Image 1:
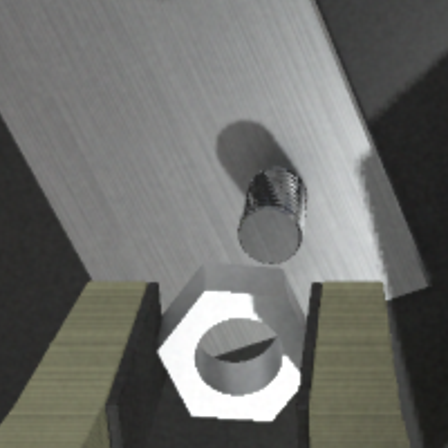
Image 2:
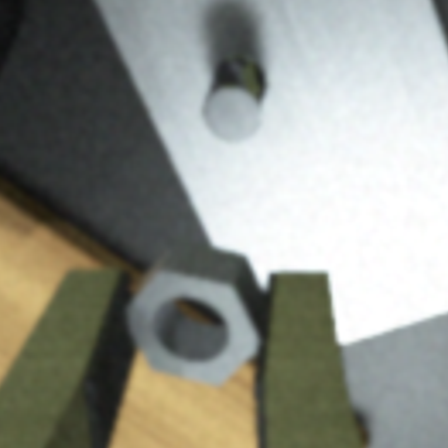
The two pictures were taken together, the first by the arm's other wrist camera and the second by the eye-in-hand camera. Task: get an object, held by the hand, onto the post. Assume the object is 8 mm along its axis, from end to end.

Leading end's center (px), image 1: [236, 324]
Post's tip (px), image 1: [269, 236]
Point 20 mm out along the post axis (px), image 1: [257, 300]
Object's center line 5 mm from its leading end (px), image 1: [237, 343]
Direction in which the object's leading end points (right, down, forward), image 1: [-0.15, -0.43, 0.89]
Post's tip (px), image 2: [232, 114]
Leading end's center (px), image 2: [207, 294]
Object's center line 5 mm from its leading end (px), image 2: [198, 315]
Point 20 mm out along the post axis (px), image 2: [220, 163]
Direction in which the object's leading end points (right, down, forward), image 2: [0.15, -0.54, 0.83]
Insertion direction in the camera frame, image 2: [0.00, -0.49, 0.87]
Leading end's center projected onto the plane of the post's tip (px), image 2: [234, 167]
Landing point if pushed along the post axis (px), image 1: [267, 180]
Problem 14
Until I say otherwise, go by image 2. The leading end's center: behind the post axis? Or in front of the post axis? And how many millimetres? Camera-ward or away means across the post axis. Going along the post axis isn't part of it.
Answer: 9.0 mm behind
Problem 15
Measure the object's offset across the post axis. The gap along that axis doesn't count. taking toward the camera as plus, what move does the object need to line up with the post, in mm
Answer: +9.0 mm
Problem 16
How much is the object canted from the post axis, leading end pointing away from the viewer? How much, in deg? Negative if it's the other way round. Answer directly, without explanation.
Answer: -6
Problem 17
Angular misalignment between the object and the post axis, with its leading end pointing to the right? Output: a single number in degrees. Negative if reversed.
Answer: +8
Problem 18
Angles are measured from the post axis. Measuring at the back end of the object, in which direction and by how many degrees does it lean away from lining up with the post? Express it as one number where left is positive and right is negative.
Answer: +8°
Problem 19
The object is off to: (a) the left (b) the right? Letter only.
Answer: b
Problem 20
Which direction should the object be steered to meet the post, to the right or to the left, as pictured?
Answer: It should be steered to the left.
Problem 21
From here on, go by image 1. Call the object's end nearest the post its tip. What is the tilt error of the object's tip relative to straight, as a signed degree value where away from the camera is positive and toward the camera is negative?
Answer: +6°
